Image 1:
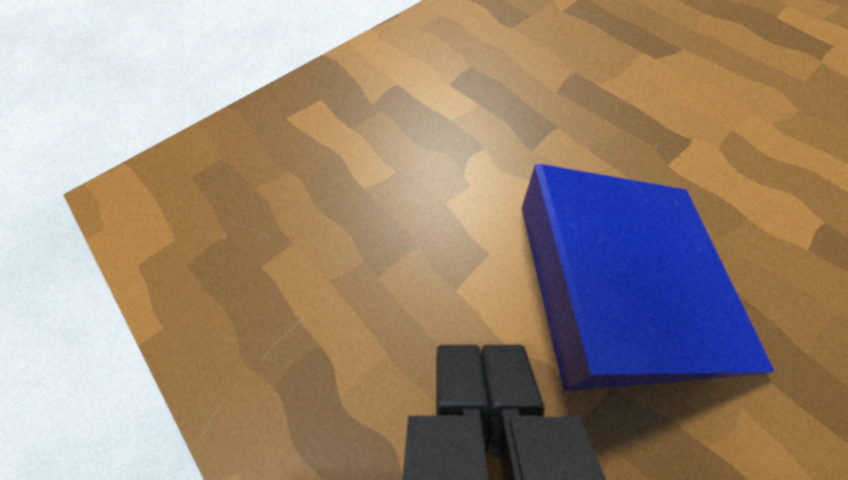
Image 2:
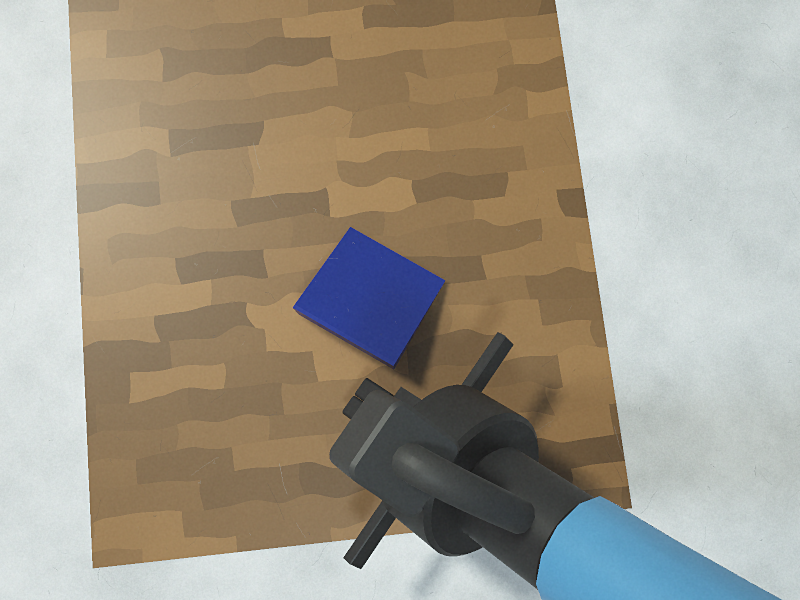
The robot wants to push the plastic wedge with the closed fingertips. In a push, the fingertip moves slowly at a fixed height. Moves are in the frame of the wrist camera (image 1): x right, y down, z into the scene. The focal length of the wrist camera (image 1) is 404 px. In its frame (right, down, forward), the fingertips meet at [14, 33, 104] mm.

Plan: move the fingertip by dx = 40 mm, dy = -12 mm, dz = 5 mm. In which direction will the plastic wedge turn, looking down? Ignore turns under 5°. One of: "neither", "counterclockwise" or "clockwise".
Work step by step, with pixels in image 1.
The push goes from [479, 368] to [624, 316].
In image 1, it goes mostly right.
The center of mass is at [616, 272]. Projected to the push's height, it's at [619, 269].
The push's line passes below the center of mass.
Pushing right, below the center of mass, turns it counterclockwise.
Answer: counterclockwise

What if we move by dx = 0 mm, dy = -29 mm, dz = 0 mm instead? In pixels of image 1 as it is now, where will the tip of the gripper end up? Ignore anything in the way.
[479, 256]
